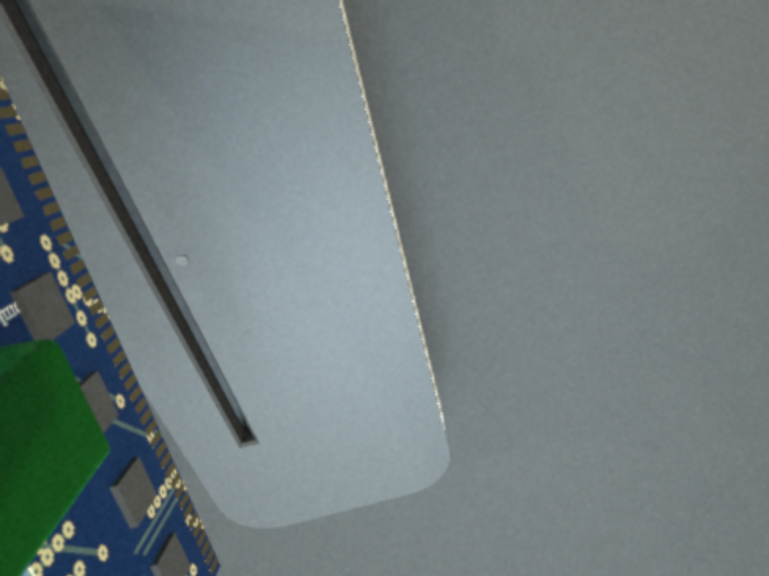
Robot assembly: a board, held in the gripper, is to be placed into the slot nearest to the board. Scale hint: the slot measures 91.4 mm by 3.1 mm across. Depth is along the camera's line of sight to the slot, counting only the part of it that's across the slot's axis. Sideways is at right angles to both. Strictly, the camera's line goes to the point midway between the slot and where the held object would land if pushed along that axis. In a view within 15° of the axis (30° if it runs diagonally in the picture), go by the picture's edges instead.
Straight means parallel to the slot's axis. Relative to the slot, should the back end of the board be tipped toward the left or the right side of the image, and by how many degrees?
Toward the right side, 14 degrees
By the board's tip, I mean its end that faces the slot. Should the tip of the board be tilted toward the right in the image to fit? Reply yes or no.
no
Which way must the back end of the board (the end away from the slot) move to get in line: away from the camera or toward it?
Away from the camera
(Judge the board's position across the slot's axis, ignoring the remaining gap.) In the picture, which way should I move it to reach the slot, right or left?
right
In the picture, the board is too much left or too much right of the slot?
Too much left
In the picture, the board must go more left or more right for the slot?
More right
